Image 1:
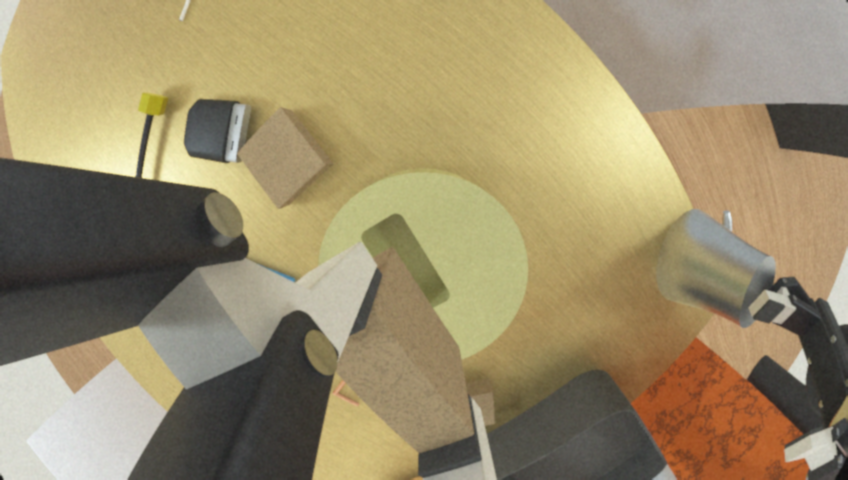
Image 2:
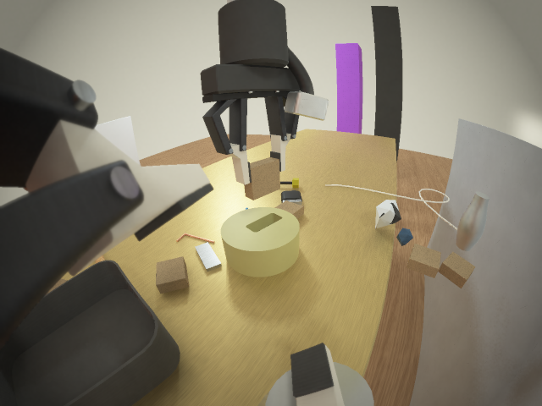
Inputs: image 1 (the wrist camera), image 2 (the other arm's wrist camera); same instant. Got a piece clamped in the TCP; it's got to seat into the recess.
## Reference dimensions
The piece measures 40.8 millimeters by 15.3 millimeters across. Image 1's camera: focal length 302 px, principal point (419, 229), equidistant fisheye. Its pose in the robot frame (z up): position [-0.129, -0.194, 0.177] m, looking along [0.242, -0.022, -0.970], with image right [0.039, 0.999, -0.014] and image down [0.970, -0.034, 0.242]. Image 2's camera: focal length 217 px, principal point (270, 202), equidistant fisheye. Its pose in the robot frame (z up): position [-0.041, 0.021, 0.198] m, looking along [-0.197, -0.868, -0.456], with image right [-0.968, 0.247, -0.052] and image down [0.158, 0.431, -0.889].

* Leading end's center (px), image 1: (407, 312)
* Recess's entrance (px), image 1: (406, 267)
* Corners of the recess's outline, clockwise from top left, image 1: (358, 234), (398, 210), (453, 297), (413, 317)
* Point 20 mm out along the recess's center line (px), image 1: (403, 287)
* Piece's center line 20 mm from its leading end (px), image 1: (403, 352)
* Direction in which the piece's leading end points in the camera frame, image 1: [0.01, -0.24, 0.97]
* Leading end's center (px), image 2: (263, 192)
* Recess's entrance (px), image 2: (264, 222)
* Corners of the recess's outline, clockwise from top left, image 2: (244, 226), (272, 212), (283, 217), (255, 233)
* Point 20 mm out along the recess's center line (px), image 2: (263, 207)
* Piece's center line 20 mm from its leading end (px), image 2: (262, 176)
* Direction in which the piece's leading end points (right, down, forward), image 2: [0.05, 0.89, 0.46]
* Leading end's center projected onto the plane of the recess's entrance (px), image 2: (265, 222)
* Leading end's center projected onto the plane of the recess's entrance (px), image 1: (412, 265)
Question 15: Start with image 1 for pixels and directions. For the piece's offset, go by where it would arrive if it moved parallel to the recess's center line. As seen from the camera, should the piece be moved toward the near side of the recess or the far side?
far
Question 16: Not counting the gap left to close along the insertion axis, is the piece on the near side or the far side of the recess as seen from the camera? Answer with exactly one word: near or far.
near
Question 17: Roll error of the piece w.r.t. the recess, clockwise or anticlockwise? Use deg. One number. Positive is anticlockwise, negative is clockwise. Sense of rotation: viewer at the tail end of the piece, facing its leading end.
0
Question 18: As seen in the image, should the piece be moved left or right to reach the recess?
Left
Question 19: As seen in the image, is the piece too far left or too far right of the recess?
Too far right
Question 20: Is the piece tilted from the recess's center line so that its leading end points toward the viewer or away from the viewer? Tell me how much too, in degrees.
0°
